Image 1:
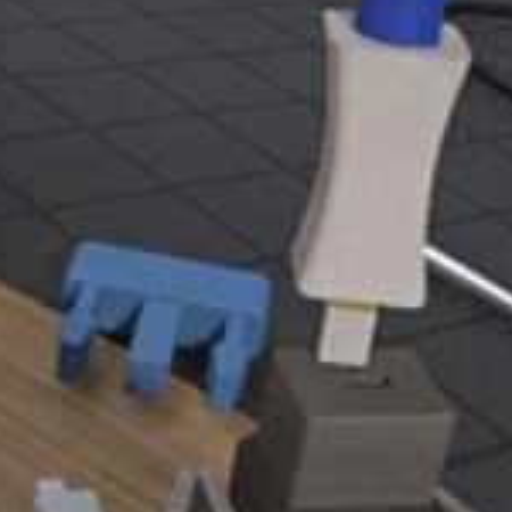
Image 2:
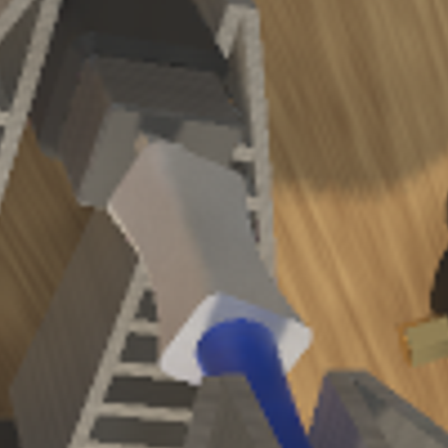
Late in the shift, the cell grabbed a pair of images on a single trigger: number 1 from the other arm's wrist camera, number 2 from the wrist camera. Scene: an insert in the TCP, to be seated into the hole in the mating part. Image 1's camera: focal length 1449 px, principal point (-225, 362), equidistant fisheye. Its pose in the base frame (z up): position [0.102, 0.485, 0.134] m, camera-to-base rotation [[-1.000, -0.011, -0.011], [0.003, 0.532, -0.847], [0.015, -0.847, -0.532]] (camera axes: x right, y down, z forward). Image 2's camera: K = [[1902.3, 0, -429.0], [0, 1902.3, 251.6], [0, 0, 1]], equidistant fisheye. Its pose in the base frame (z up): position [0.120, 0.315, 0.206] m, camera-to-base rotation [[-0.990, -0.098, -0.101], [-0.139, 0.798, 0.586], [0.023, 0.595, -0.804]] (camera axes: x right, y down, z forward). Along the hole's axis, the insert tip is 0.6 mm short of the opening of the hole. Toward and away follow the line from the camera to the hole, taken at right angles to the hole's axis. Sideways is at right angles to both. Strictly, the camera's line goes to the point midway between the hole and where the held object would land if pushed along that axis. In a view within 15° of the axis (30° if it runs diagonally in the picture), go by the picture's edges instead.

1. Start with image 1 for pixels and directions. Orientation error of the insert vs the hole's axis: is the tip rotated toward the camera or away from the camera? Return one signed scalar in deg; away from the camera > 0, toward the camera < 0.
1
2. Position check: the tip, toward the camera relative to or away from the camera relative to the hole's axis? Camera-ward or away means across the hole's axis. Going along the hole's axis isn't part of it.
Away
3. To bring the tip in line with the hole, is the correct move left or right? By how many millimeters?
Right, 2.3 mm
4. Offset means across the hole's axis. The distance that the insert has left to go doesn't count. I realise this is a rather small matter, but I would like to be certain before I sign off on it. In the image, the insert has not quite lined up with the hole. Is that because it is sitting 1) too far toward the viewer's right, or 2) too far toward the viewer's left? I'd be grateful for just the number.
2
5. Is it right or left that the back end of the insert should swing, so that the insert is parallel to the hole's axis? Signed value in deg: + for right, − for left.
1
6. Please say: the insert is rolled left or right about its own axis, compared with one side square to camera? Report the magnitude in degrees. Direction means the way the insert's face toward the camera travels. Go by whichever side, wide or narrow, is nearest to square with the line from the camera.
Can't tell exactly from this view: probably between 9° left and 24° right. I'd look again from closer, or from another side.
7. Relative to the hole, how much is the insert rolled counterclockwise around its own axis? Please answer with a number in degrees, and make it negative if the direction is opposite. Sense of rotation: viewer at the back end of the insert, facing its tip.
-14
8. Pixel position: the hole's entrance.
(364, 380)
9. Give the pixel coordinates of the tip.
(341, 358)
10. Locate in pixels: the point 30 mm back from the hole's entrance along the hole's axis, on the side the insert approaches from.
(437, 17)
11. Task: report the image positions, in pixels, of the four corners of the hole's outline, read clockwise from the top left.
(335, 373), (385, 372), (393, 386), (343, 387)
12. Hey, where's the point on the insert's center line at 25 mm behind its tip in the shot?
(392, 64)
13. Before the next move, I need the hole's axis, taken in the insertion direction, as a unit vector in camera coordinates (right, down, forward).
[0.01, 0.85, 0.53]
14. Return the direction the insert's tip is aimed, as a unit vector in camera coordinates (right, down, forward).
[0.03, 0.84, 0.54]
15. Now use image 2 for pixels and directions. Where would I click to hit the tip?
(156, 144)
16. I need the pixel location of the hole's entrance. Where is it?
(161, 166)
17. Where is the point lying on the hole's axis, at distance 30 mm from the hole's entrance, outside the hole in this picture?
(257, 391)
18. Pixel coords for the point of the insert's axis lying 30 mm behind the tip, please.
(244, 372)
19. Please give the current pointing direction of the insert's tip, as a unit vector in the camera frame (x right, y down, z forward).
[0.03, -0.60, 0.80]
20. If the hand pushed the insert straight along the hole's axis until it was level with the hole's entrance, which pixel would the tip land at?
(155, 141)
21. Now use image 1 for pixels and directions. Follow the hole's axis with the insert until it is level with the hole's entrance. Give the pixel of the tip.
(339, 364)
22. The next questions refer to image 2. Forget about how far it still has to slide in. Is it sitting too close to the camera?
Yes
